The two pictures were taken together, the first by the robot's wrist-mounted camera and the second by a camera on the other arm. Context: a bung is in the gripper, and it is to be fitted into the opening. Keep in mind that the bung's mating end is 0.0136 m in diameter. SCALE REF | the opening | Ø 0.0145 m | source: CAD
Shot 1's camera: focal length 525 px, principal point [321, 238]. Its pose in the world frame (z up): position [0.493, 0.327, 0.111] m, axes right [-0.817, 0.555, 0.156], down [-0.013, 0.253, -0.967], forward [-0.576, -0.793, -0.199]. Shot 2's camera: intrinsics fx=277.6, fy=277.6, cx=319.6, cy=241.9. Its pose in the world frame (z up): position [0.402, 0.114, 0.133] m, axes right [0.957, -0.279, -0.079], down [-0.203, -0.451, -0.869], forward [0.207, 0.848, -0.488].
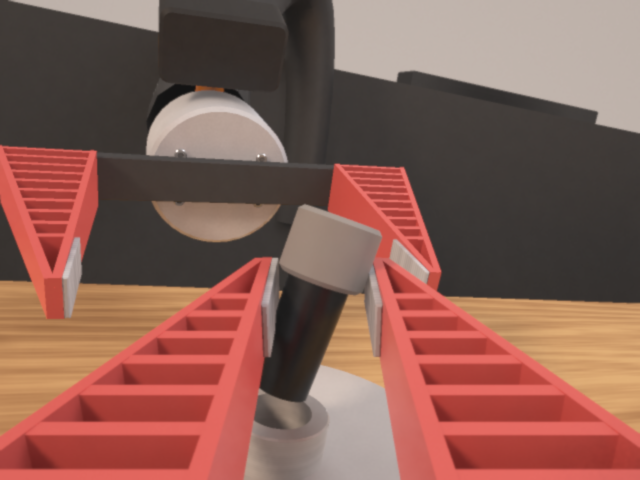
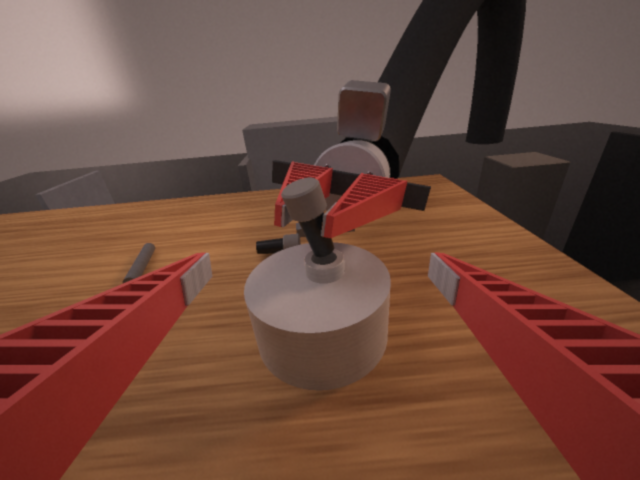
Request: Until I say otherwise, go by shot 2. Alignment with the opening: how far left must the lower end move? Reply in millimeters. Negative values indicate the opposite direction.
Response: 0

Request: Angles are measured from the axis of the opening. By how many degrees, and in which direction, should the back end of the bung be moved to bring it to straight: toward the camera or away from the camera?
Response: 5.3°, away from the camera

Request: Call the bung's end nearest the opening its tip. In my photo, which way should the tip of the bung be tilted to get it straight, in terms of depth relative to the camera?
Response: Toward the camera
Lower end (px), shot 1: [280, 389]
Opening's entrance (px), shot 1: [279, 410]
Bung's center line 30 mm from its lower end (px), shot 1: [327, 258]
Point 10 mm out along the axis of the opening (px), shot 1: [285, 368]
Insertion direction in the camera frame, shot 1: [-0.16, 0.97, 0.20]
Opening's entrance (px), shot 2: [323, 257]
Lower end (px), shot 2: [323, 250]
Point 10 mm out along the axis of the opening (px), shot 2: [322, 241]
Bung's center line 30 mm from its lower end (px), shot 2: [305, 203]
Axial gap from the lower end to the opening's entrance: 5 mm
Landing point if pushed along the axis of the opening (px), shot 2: [324, 257]
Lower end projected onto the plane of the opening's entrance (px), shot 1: [277, 409]
